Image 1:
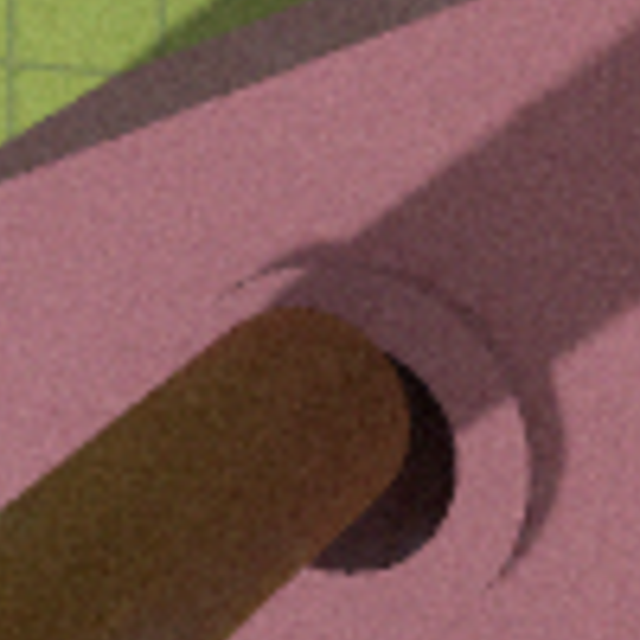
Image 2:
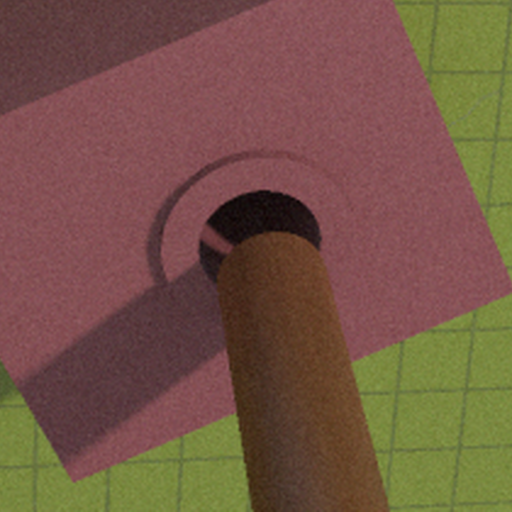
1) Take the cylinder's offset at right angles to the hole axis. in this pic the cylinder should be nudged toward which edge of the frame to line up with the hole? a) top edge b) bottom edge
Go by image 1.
b
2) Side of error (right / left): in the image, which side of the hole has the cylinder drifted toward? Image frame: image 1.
Left
